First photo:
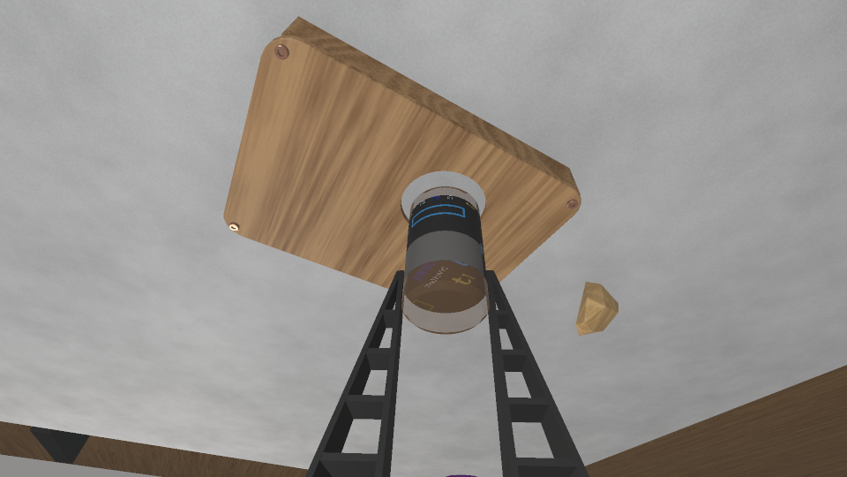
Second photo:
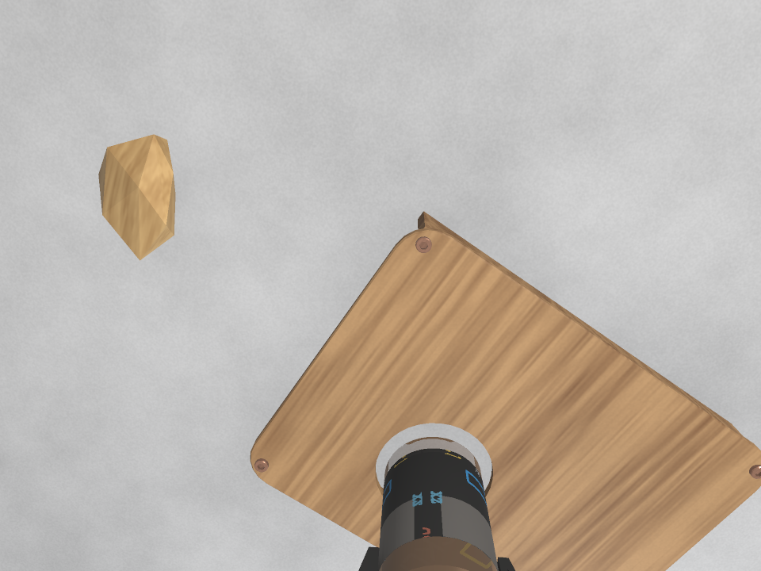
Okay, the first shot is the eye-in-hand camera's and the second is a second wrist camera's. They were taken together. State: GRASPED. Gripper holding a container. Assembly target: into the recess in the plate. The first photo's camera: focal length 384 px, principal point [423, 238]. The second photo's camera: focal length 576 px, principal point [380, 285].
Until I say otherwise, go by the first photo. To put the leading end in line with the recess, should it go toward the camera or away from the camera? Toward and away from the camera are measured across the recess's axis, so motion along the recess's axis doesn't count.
Toward

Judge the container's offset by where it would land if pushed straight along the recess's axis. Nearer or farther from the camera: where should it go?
nearer

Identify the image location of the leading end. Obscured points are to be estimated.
[444, 211]

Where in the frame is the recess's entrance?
[443, 206]

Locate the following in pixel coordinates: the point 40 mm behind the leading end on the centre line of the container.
[445, 289]

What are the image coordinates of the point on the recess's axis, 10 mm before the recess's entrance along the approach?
[443, 223]

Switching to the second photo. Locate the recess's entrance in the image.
[433, 474]

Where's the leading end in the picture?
[432, 473]

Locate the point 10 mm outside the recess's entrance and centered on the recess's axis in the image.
[435, 496]

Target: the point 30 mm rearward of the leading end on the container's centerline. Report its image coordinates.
[436, 552]

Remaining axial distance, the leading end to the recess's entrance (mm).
1.4 mm

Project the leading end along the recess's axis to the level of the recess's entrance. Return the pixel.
[432, 470]

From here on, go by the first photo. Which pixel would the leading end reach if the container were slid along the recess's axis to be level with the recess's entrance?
[444, 208]

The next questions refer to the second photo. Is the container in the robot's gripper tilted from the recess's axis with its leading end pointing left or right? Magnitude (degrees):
0.0 degrees
